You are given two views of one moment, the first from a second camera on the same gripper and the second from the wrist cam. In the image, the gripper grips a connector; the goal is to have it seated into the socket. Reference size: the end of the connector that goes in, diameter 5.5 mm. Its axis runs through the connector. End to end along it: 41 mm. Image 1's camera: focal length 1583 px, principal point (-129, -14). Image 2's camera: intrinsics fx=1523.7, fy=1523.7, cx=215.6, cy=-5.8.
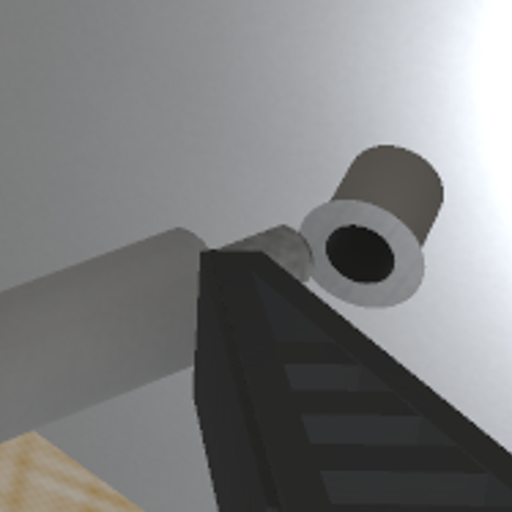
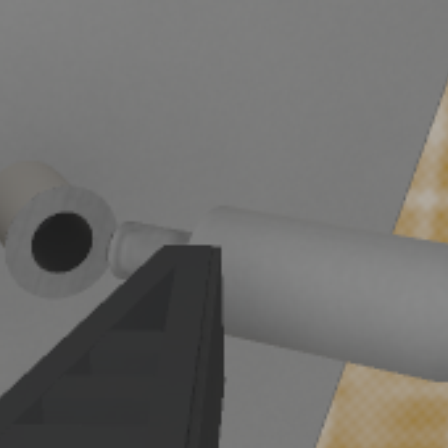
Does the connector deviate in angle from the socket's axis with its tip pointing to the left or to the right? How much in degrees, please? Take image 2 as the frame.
34 degrees left
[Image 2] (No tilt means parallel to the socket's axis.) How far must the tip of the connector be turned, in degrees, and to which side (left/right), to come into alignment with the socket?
34 degrees, right
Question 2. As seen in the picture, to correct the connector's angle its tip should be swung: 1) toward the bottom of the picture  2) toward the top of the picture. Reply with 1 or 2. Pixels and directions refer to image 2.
2
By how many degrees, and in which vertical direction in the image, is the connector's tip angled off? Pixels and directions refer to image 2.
3° down
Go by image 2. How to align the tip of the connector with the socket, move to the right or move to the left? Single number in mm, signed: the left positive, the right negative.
4.7
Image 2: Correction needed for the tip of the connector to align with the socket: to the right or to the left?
left
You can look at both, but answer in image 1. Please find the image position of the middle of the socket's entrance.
(359, 254)
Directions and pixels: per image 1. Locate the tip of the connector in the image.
(299, 251)
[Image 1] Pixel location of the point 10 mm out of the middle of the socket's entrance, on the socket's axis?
(326, 317)
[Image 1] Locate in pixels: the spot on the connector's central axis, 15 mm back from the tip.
(159, 305)
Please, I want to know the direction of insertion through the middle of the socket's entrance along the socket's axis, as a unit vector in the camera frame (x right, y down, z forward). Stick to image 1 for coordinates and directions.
[0.51, -0.41, 0.75]
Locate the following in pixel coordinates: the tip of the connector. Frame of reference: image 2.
(118, 248)
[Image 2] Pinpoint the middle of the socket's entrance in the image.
(62, 242)
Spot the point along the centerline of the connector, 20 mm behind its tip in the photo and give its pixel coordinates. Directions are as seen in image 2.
(301, 284)
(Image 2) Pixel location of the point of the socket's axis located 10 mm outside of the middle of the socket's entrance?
(97, 280)
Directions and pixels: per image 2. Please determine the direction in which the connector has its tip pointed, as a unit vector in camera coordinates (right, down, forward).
[-0.85, -0.07, 0.53]
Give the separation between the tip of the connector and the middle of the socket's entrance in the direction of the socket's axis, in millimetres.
2.7
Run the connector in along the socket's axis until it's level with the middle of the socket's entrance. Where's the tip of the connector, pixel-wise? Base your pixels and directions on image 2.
(108, 238)
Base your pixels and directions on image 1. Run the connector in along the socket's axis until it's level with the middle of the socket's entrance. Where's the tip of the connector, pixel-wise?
(308, 235)
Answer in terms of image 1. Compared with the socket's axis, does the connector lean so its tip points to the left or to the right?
right
